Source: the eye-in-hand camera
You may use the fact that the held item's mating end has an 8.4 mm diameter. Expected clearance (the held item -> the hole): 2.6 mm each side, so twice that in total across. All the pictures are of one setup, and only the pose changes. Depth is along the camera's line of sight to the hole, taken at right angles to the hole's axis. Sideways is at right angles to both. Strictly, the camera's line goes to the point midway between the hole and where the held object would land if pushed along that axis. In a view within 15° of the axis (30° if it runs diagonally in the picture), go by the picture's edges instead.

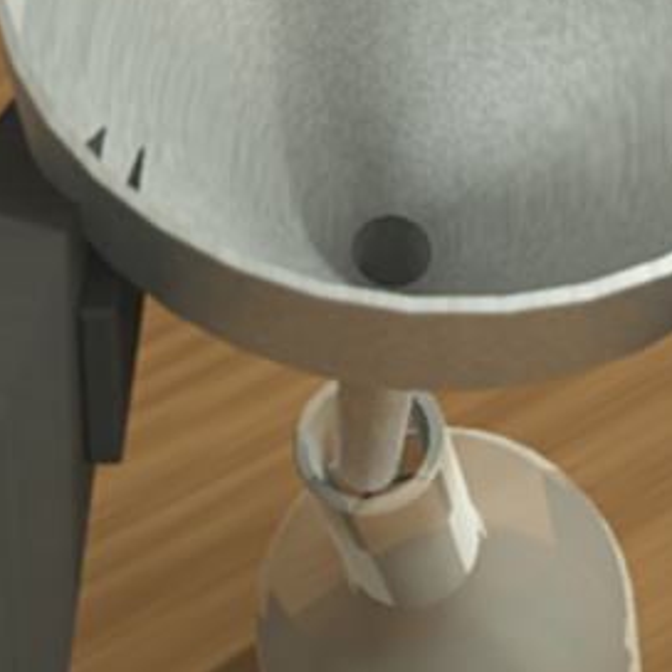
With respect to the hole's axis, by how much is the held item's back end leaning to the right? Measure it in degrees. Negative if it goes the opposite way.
11
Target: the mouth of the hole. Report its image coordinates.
(368, 437)
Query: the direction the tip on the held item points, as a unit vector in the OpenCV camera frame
[-0.01, 0.59, 0.81]

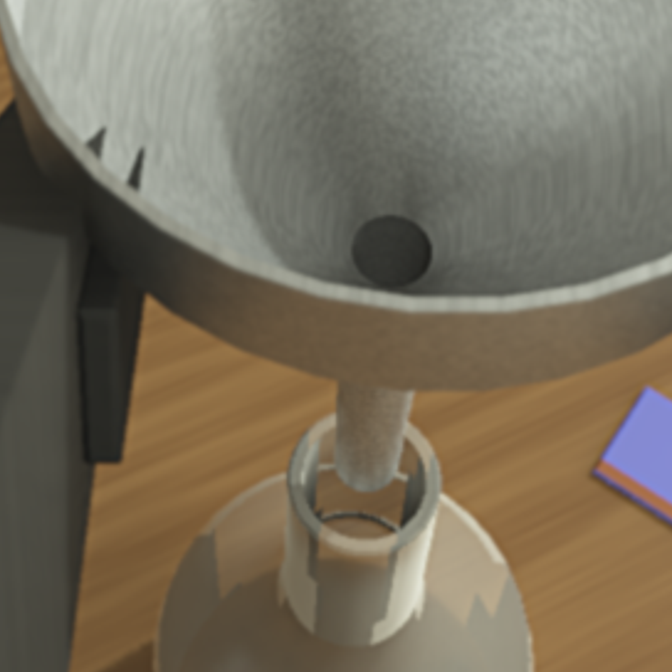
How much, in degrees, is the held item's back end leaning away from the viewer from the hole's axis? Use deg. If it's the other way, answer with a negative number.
0
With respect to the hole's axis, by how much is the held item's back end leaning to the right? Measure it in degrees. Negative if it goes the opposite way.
0
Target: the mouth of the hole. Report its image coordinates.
(364, 478)
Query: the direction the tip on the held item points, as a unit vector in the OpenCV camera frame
[-0.01, 0.59, 0.81]

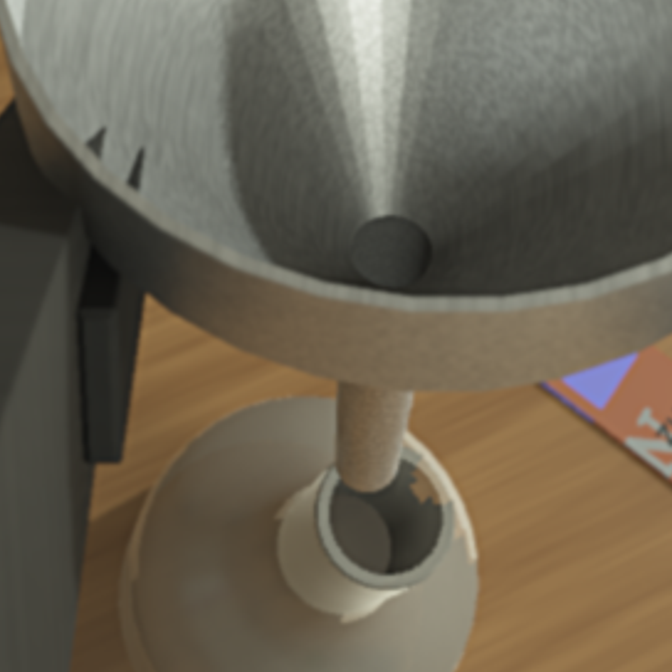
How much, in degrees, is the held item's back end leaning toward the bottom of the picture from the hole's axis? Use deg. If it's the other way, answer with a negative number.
-13
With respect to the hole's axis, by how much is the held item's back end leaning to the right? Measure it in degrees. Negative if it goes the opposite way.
-7
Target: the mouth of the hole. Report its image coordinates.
(386, 514)
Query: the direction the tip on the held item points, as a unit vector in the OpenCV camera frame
[-0.01, 0.59, 0.81]

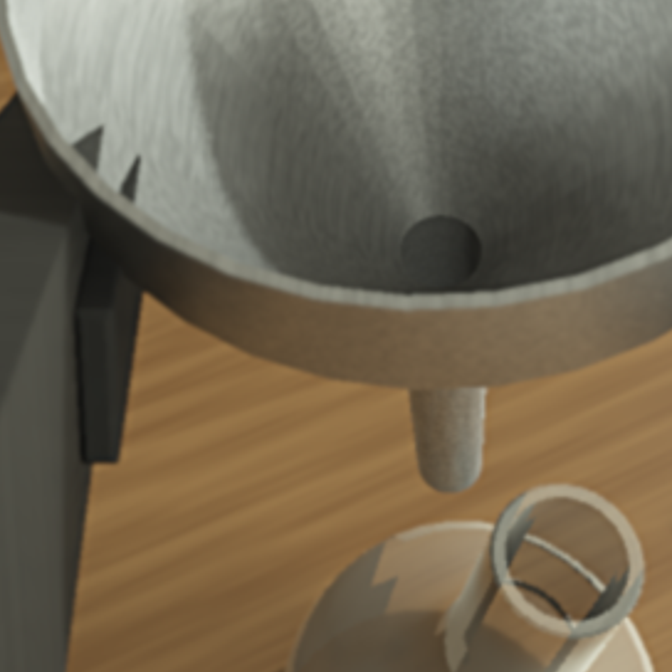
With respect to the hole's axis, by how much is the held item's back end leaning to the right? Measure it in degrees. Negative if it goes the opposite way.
-8
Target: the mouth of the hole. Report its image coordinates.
(567, 557)
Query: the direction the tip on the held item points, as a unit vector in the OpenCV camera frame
[0.09, 0.59, 0.80]

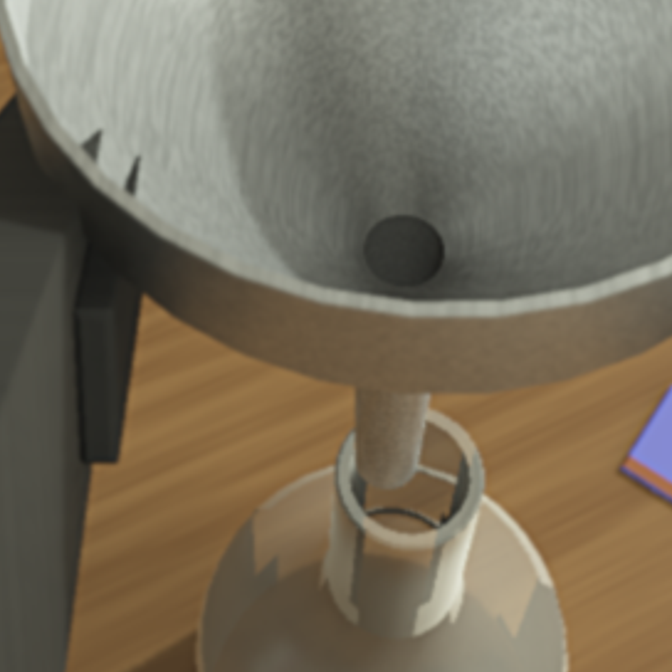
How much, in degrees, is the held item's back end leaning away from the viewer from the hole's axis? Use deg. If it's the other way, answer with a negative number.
0
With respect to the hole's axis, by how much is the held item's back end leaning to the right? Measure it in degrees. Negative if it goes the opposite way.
-1
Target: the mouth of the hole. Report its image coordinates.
(409, 474)
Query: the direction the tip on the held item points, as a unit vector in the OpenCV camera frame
[0.01, 0.59, 0.81]

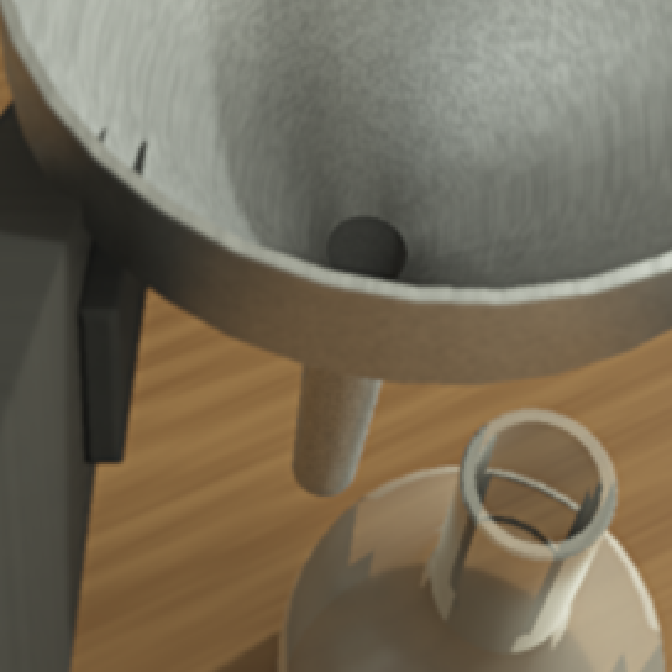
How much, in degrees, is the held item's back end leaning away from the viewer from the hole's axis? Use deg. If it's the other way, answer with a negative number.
1
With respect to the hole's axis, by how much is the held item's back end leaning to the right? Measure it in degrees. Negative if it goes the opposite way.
2
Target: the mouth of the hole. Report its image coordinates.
(538, 481)
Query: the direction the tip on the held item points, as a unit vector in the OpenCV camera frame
[-0.07, 0.60, 0.80]

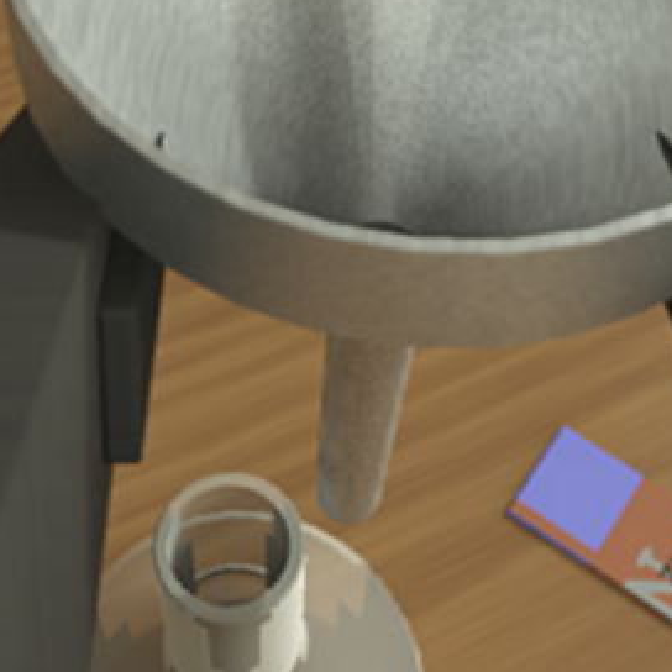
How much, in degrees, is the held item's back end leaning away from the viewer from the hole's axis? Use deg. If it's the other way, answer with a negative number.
4
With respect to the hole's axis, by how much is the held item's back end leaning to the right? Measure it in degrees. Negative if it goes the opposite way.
1
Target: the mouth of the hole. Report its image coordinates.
(228, 544)
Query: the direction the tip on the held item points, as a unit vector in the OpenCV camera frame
[-0.04, 0.64, 0.76]

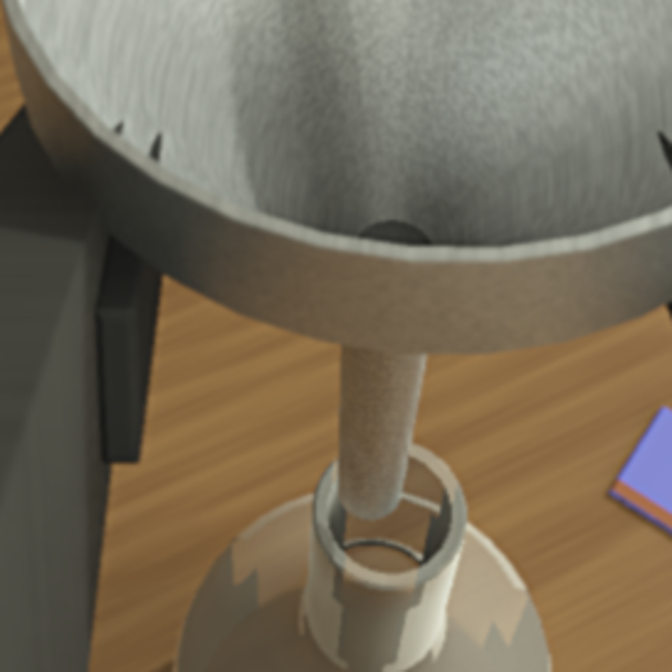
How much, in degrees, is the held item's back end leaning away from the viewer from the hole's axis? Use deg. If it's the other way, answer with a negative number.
3
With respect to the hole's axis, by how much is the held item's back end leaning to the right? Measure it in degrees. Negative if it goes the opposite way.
-1
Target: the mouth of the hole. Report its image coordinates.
(389, 511)
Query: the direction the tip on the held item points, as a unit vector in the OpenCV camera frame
[-0.01, 0.64, 0.77]
